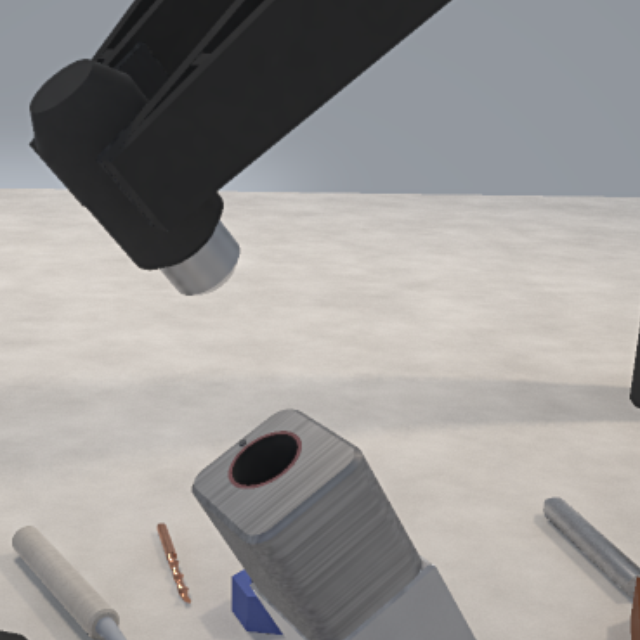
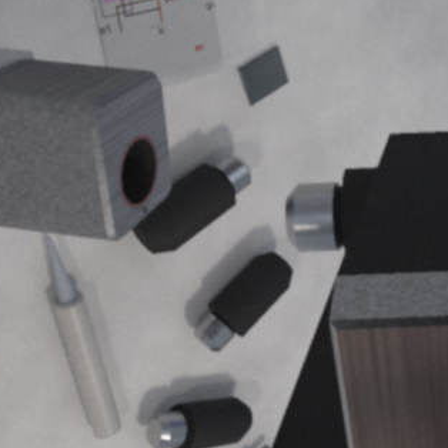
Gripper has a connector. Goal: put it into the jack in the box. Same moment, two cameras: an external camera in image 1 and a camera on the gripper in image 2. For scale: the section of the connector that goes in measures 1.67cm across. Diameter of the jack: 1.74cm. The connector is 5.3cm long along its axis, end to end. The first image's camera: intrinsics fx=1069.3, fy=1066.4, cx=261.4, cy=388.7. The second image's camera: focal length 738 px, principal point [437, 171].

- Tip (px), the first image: [213, 274]
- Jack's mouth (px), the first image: [264, 459]
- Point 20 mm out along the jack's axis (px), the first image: [225, 396]
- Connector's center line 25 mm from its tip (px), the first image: [147, 192]
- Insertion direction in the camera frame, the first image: [0.44, 0.74, 0.50]
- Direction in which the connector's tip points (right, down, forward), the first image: [0.52, 0.61, 0.60]
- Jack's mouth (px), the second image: [139, 171]
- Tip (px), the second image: [290, 218]
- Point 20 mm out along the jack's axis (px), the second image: [211, 179]
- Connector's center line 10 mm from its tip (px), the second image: [331, 216]
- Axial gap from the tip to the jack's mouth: 45.4 mm
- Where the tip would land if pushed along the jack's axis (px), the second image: [114, 197]
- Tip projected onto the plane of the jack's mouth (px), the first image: [302, 425]

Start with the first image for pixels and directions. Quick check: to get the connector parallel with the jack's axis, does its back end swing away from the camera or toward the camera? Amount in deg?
7° away

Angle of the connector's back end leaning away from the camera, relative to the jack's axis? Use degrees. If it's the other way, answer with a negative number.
-7

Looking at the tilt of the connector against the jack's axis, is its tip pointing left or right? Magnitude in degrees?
8° right

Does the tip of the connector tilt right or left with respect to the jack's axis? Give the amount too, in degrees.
8° right

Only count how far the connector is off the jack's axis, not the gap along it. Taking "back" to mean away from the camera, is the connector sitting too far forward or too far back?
too far back
